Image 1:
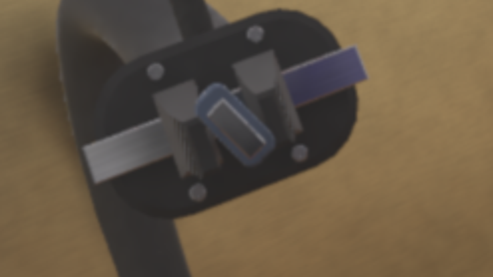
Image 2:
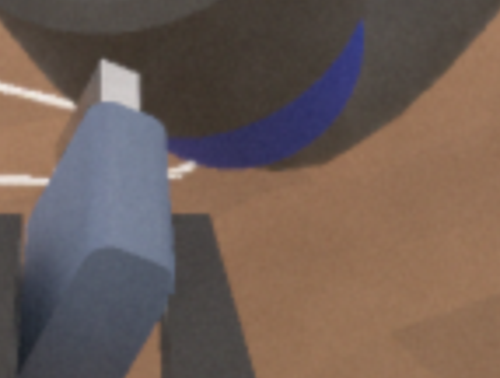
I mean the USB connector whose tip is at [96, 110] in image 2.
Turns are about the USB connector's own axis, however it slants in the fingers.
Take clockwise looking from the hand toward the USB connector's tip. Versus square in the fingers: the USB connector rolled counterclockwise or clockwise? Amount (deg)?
Clockwise, 25°
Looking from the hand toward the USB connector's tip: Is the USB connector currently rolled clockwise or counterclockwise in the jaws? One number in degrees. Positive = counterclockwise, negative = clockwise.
-25
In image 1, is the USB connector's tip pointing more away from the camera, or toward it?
Toward
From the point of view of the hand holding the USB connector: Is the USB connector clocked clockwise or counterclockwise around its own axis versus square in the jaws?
Clockwise
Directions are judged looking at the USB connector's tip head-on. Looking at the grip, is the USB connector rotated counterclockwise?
Yes
